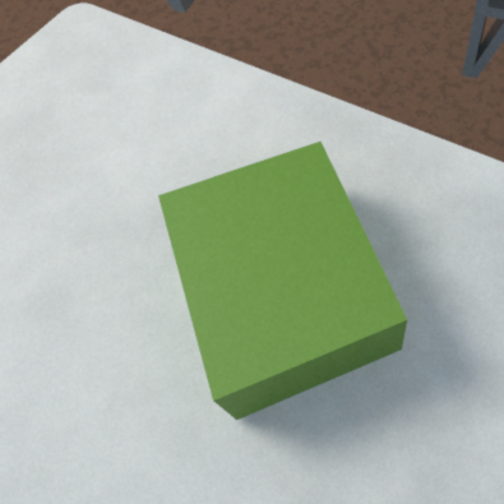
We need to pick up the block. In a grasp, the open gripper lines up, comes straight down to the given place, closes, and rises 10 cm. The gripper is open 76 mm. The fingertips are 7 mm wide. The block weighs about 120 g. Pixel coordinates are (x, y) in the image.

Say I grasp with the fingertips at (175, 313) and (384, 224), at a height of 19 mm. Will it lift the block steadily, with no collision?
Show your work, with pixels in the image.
Way in: clear.
The fingers overlap it by 12 mm from their tips.
Width at the pads: 59 mm
Once gripped, the pads press on it head-on.
Weight: about 120 g
Center of mass: (280, 273), 0 mm horizontally from the middle of where it's gripped
The pads can hold that.
Answer: Yes.
